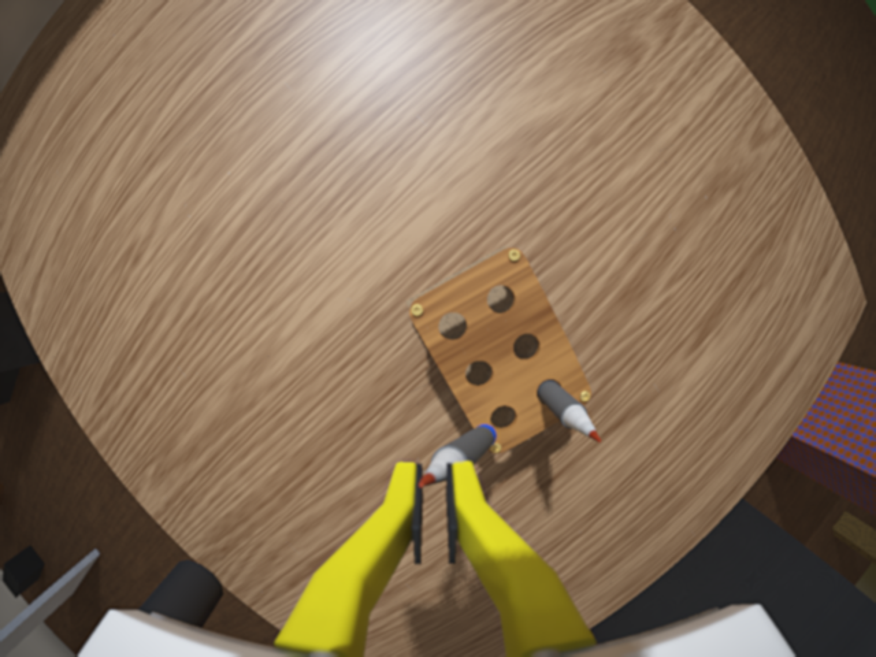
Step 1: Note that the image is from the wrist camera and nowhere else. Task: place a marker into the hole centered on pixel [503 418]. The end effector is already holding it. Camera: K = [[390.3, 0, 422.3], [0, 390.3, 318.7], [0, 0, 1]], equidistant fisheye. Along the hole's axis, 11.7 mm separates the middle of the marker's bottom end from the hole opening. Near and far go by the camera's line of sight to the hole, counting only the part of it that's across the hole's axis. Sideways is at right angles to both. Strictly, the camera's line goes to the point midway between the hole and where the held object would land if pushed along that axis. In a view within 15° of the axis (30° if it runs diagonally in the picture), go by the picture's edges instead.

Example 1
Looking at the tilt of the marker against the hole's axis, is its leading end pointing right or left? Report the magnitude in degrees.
right, 9.3°
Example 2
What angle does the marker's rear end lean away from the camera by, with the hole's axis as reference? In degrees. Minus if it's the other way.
-20.6
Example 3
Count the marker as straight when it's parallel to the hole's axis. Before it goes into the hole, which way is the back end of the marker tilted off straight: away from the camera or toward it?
The back end is tilted 20.6° toward the camera.
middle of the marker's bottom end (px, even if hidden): x=484, y=436
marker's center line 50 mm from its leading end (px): x=466, y=450
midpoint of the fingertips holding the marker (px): x=434, y=481
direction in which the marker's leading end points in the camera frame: [0.31, 0.16, 0.94]
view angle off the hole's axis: 22.6°
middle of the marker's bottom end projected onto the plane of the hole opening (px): x=482, y=428
